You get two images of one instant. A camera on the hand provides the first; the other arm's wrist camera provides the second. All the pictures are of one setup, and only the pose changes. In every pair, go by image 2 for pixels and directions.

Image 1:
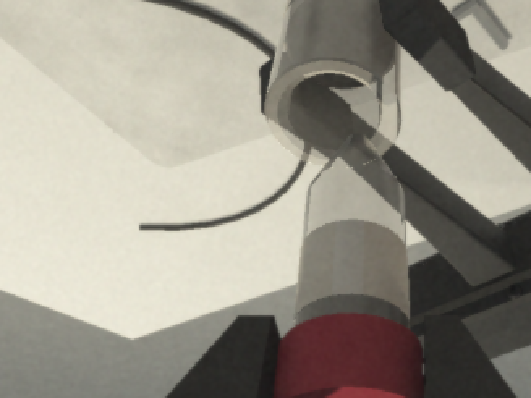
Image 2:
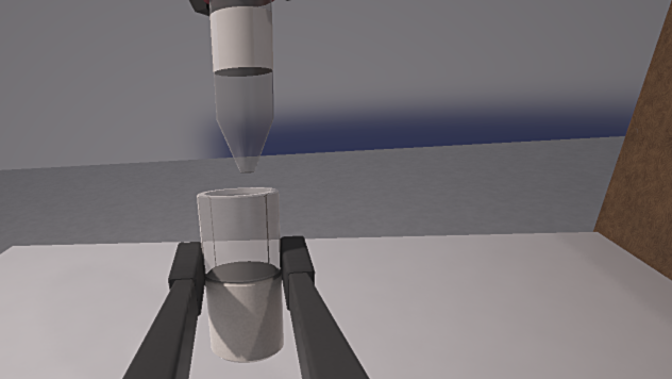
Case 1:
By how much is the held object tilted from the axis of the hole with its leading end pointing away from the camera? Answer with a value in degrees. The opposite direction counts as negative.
+1
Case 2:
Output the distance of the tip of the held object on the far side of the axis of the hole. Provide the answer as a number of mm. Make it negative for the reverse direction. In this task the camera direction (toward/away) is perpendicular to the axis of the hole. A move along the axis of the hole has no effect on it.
-3.1

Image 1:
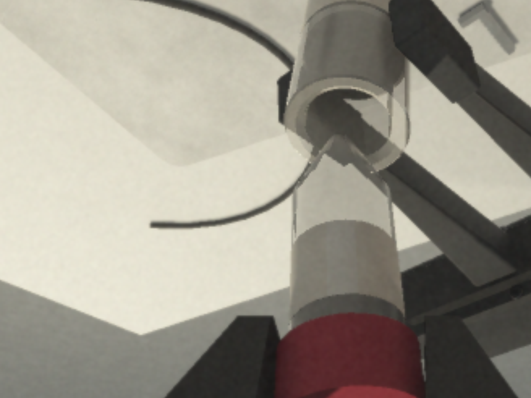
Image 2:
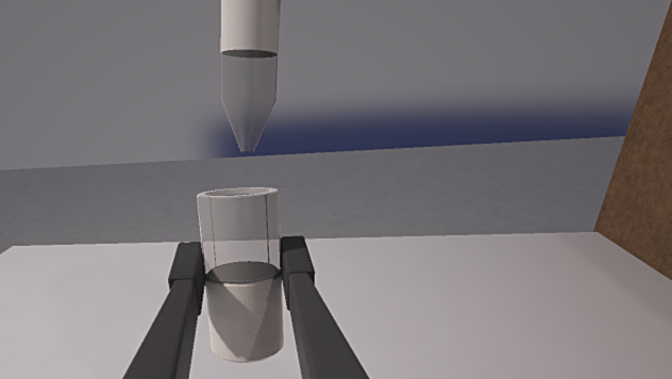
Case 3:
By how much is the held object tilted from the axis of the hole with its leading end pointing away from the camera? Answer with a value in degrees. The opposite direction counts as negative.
+3
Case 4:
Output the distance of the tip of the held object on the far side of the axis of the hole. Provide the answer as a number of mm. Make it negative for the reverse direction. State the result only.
+4.9

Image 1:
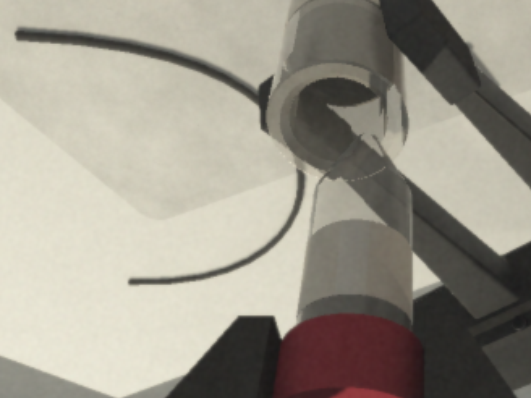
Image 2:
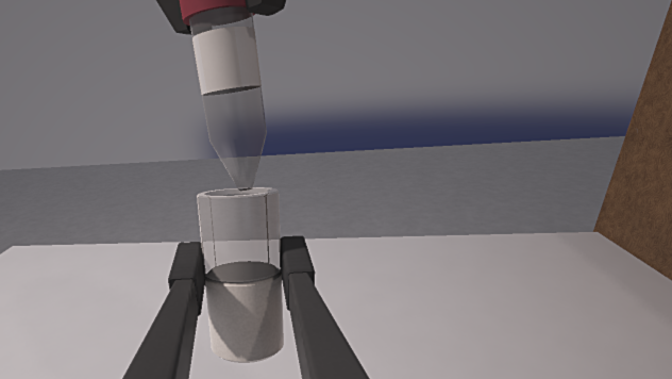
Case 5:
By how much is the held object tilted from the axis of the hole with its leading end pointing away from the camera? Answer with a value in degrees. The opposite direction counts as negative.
+3
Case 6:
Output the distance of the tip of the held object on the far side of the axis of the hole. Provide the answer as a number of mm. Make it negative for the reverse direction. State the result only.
-4.8

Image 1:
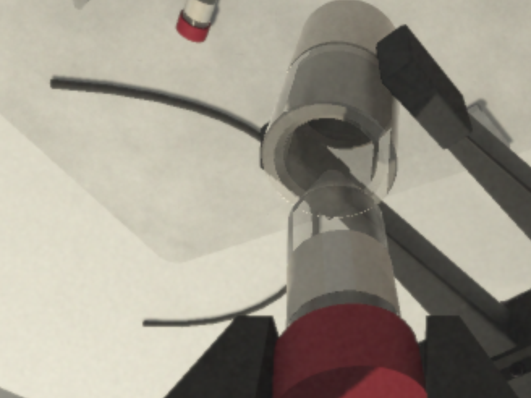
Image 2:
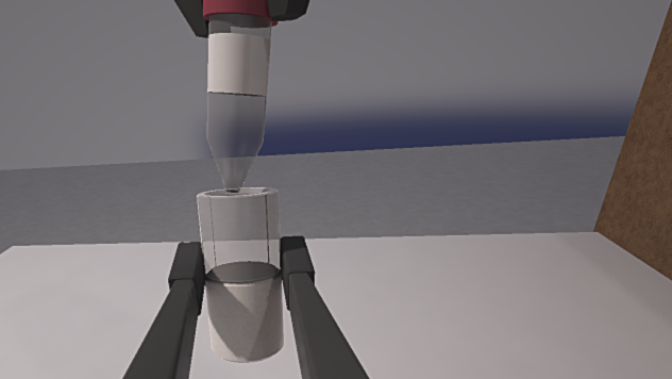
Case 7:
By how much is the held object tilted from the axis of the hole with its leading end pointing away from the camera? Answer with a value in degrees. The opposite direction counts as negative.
+5
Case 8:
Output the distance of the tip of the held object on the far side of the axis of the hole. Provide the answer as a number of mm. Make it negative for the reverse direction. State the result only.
-2.2
